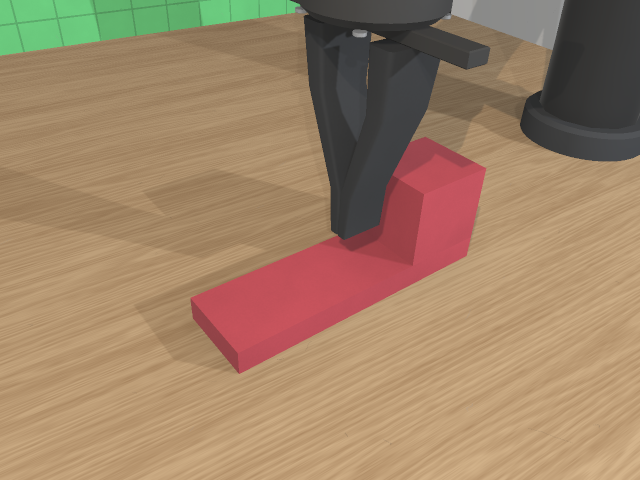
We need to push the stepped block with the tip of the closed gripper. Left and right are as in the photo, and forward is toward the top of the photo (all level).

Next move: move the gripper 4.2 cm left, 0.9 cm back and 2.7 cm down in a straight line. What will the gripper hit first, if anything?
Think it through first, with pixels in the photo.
Path of the gripper's tip: [355, 227] to [266, 281]
Height above the table: 3.2 cm to 0.5 cm
After 3.6 cm, a finger hits the stepped block at [305, 253].
Answer: The stepped block
